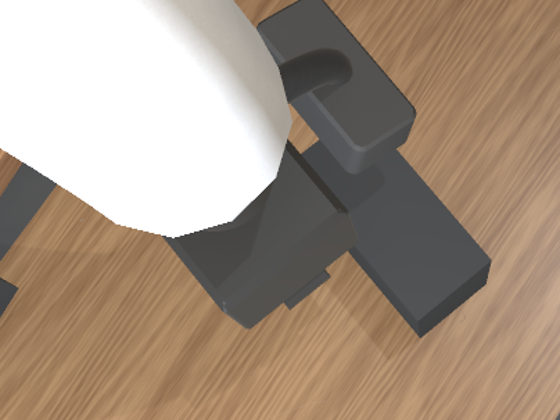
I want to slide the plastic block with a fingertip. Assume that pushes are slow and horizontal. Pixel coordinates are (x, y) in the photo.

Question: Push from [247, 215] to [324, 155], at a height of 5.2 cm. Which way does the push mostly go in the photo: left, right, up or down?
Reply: right

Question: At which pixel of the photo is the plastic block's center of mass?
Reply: [391, 227]

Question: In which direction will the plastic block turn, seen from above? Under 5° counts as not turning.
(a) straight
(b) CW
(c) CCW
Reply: b
